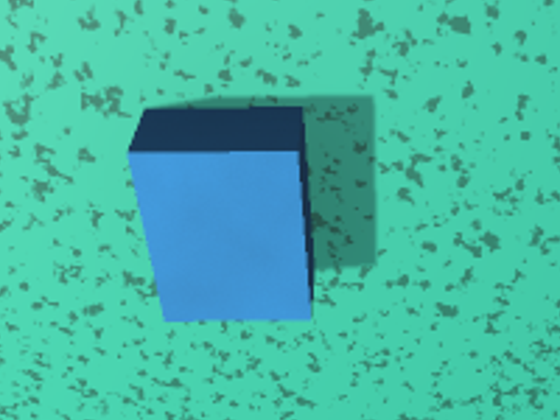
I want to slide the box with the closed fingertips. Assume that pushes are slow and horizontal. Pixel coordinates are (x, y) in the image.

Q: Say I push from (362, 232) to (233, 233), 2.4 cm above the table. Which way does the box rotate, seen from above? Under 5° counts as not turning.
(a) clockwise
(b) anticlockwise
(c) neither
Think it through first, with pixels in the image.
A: In the image, it goes mostly left.
The center of mass is at (231, 218). Projected to the push's height, it's at (227, 233).
The push's line passes through the center of mass.
Pushing left, through the center of mass, slides it with almost no turn.
Answer: c
